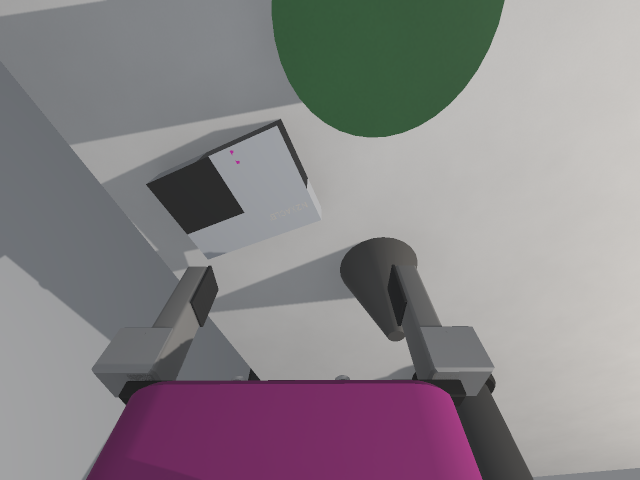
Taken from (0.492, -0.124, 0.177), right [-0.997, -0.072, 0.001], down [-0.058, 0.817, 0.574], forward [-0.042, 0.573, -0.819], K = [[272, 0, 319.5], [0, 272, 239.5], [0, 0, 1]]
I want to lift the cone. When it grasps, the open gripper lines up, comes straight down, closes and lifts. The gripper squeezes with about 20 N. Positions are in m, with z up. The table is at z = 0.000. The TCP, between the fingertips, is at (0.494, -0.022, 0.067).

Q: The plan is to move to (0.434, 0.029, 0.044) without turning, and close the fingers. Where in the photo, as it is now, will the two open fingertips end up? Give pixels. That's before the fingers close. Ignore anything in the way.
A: (319, 311) and (449, 310)

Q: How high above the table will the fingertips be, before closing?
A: 0.044 m

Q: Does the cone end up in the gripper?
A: Yes.

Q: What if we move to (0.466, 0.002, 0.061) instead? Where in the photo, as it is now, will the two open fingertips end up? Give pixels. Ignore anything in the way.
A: (271, 302) and (424, 301)

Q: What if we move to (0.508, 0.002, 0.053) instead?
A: (206, 289) and (355, 288)

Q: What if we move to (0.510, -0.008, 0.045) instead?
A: (204, 269) and (353, 268)

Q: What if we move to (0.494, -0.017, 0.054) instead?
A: (223, 269) and (383, 268)

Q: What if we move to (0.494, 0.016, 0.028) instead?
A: (239, 279) and (367, 279)

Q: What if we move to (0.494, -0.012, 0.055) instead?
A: (223, 276) and (381, 275)

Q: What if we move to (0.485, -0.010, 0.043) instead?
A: (243, 265) and (391, 265)

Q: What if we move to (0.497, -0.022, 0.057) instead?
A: (215, 266) and (380, 265)
